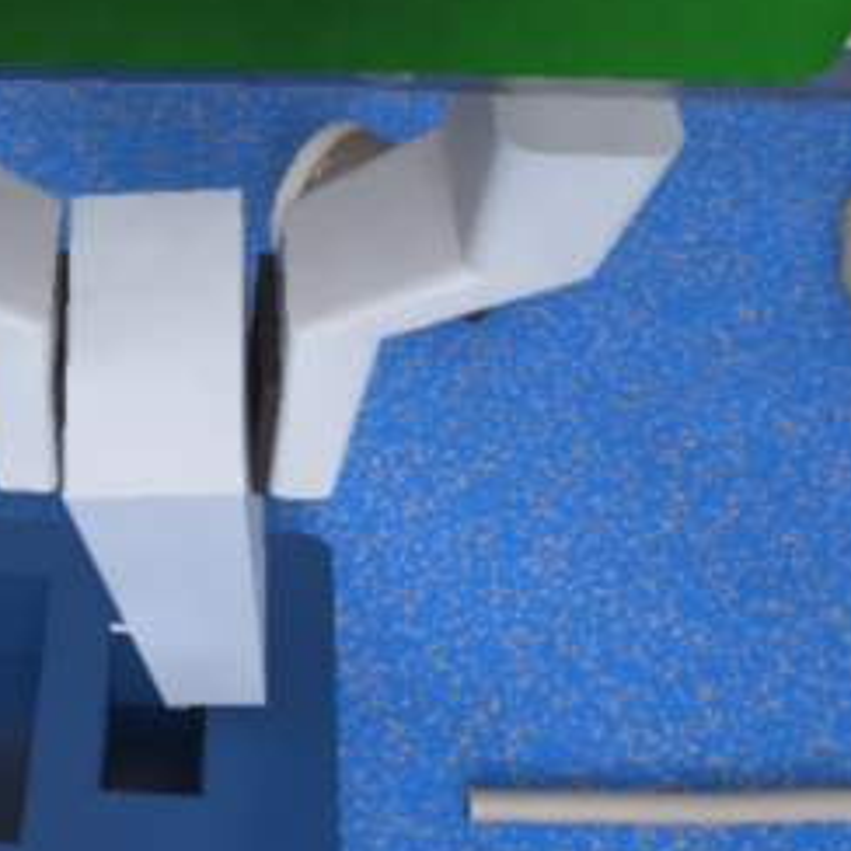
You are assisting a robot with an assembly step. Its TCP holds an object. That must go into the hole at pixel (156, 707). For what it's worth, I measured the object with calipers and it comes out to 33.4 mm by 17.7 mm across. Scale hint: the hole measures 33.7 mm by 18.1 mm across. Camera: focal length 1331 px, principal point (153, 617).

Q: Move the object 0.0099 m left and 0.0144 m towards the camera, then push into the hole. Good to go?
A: Not yet. Tilt the object's rear end 5.1° right and 20.6° away from the camera, pivoting on its tip. Then make that move, and push it straight in.
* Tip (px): (216, 615)
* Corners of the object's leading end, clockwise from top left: (168, 529), (263, 527), (265, 704), (167, 705)
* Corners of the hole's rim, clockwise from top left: (113, 628), (208, 633), (202, 792), (100, 786)
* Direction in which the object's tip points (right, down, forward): [0.10, 0.25, 0.96]
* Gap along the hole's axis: 0.0100 m
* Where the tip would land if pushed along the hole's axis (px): (213, 645)
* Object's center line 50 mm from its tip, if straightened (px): (232, 428)
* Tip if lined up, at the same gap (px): (157, 678)
